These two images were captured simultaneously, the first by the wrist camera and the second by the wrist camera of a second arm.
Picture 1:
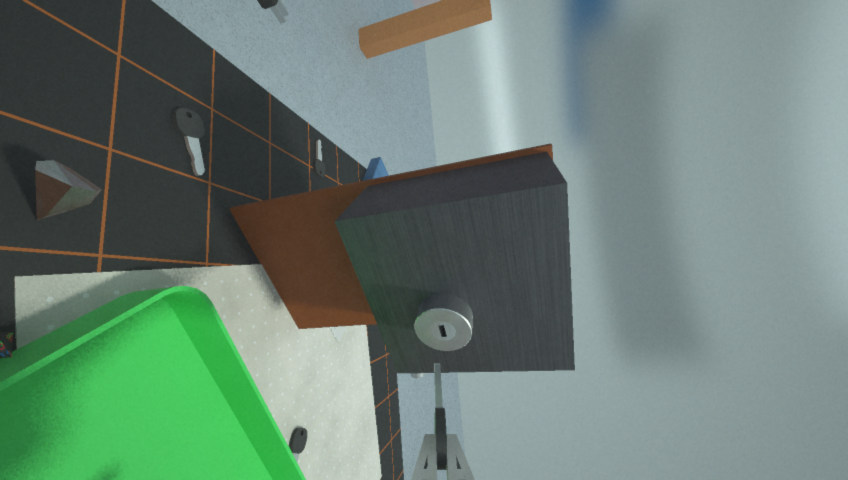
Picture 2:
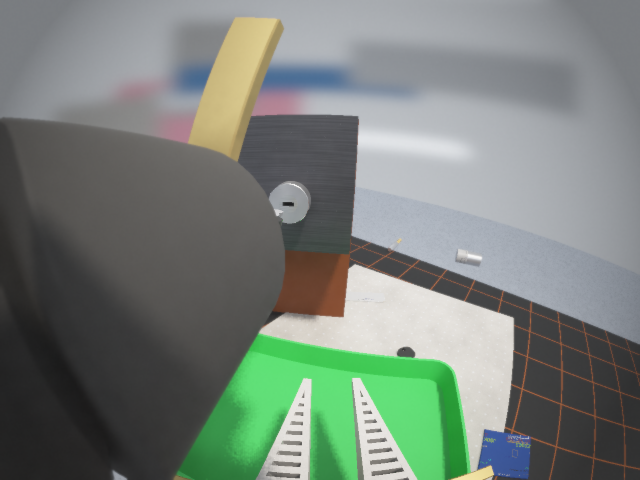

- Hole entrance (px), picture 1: (442, 331)
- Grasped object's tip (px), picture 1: (437, 365)
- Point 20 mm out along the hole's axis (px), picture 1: (437, 362)
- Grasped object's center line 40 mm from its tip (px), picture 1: (441, 455)
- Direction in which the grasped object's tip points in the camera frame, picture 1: [0.00, -0.45, 0.89]
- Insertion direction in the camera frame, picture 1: [0.17, -0.49, 0.85]
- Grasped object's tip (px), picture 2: (280, 212)
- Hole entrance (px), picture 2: (288, 204)
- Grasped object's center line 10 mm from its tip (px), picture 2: (276, 214)
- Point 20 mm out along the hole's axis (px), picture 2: (281, 211)
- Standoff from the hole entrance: 21.9 mm
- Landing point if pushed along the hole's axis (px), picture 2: (288, 204)
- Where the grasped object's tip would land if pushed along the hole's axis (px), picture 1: (442, 330)
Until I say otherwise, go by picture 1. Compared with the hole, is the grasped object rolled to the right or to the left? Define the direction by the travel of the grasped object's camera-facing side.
Right
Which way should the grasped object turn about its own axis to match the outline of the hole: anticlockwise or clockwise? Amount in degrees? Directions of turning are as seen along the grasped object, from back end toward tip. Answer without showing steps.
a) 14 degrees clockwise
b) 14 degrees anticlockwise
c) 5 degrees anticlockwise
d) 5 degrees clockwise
b
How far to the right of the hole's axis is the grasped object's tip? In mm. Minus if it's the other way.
0.0
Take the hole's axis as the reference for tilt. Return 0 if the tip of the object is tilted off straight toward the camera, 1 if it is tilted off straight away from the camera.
1
